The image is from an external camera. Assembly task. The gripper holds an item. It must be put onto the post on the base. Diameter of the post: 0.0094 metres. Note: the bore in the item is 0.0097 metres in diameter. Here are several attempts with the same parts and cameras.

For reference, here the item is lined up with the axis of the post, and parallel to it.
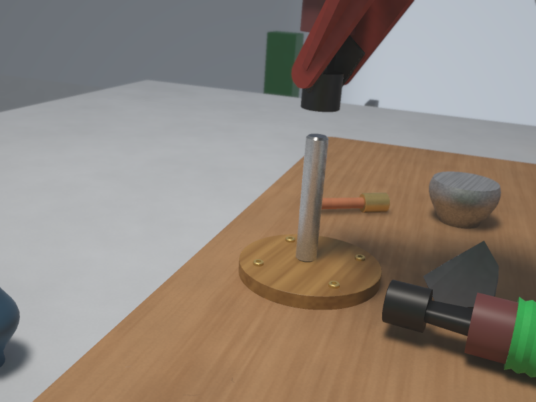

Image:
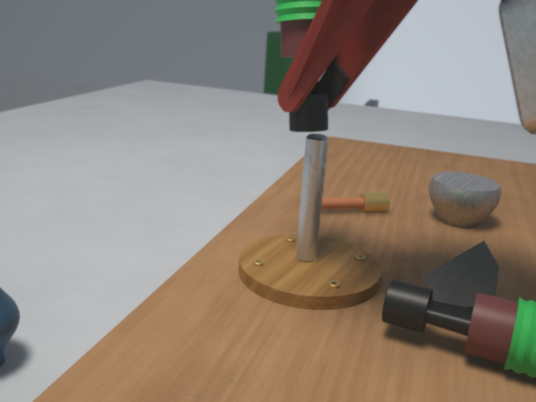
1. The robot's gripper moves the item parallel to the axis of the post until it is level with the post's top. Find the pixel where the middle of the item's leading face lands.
(308, 134)

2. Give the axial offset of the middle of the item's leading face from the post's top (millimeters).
1.9 mm

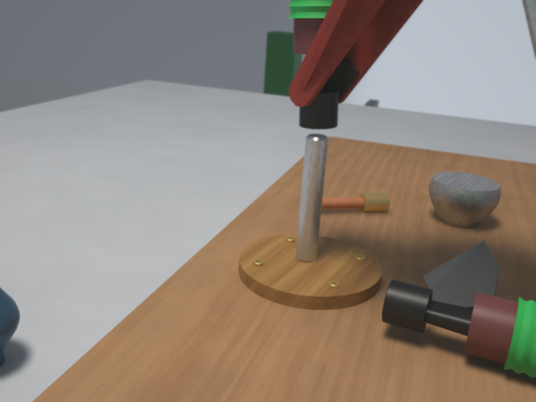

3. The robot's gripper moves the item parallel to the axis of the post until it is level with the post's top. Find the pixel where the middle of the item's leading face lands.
(317, 133)

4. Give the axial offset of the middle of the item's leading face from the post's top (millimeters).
3.2 mm

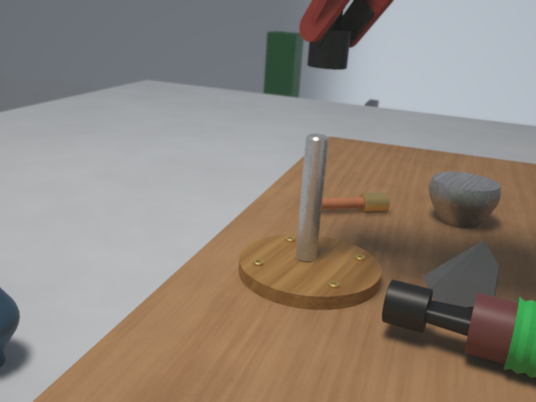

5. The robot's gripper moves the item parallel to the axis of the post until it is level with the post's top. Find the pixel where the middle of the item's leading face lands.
(320, 134)

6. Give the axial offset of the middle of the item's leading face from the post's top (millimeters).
27.4 mm

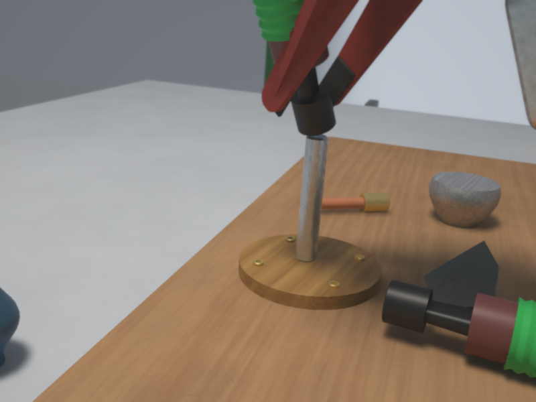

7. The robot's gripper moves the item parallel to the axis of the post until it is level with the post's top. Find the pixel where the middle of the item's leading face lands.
(316, 134)

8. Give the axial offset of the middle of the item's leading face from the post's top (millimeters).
3.7 mm

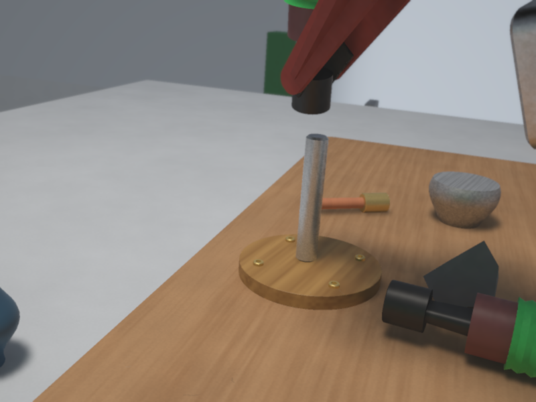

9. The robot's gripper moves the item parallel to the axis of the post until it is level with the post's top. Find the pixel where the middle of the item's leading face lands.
(308, 133)

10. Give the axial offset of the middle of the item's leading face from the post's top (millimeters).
11.1 mm

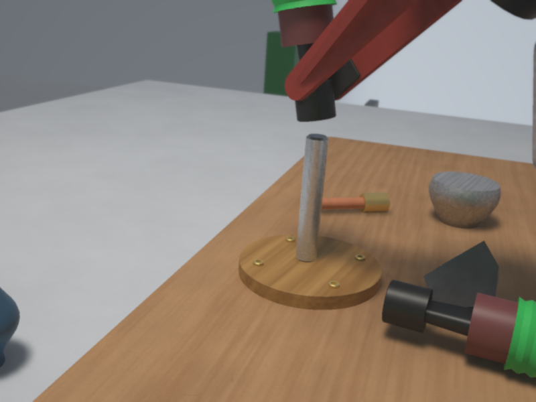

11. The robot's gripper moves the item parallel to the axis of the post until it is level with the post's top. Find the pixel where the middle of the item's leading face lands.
(315, 136)

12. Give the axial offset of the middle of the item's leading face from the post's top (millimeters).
7.2 mm

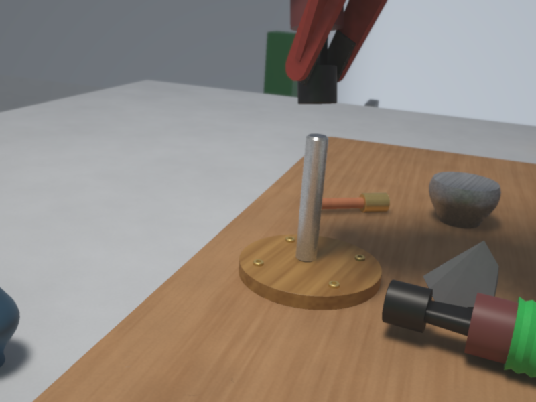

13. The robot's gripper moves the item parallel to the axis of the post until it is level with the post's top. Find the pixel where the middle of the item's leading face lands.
(314, 135)

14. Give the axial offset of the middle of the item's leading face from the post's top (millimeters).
13.0 mm
